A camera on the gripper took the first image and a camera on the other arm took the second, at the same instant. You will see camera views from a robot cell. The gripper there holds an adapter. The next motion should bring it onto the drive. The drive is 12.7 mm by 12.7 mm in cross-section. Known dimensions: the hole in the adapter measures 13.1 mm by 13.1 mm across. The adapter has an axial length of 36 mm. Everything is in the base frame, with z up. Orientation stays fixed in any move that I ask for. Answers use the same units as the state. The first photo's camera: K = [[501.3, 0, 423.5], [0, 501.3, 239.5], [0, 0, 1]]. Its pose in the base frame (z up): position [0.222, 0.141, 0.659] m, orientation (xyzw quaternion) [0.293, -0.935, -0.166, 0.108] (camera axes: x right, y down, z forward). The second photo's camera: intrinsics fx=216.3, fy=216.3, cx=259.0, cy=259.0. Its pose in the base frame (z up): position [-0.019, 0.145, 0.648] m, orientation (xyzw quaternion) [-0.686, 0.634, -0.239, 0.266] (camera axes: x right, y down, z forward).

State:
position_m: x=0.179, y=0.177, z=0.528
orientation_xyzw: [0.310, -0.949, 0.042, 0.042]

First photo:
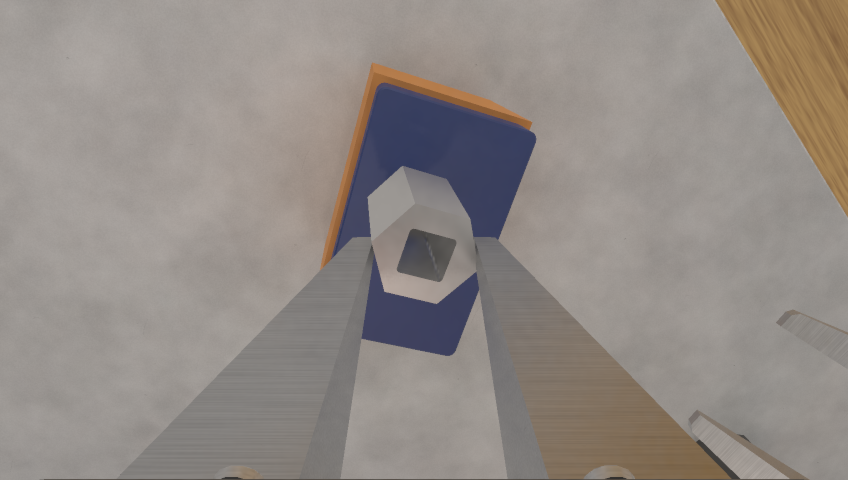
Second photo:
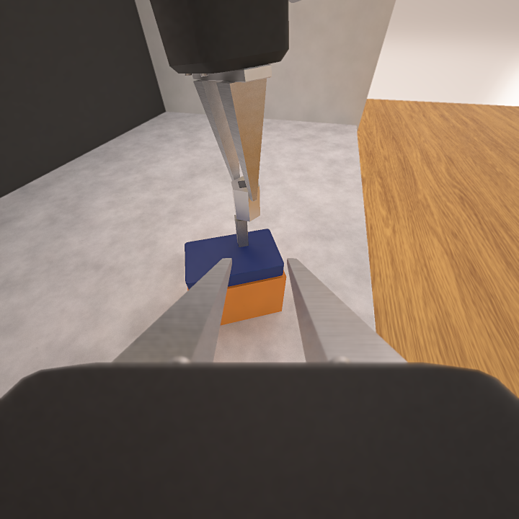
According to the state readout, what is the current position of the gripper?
x=0.179, y=0.177, z=0.528
